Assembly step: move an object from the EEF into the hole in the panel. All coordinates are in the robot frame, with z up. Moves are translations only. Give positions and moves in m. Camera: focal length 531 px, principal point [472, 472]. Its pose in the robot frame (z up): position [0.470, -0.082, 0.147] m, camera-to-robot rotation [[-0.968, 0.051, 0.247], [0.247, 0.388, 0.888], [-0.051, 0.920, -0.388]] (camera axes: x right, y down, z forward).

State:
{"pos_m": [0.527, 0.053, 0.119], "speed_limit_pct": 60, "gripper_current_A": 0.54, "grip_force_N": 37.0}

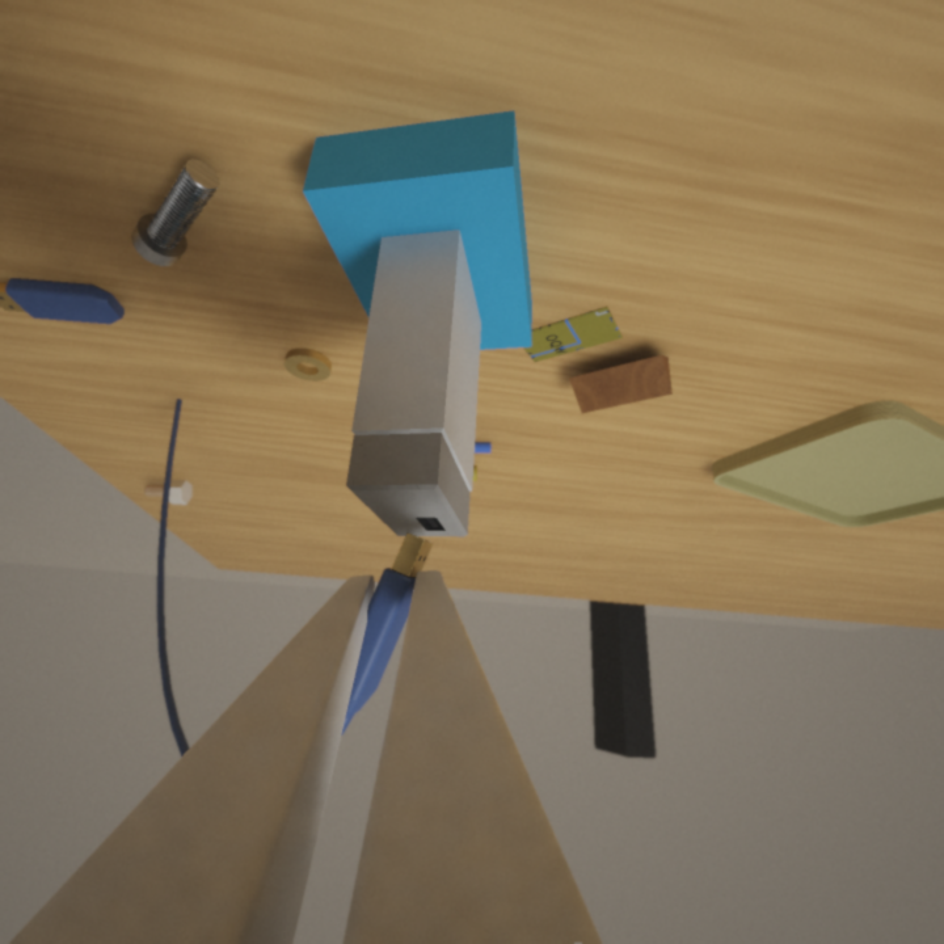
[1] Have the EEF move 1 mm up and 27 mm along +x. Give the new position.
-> [0.554, 0.053, 0.120]
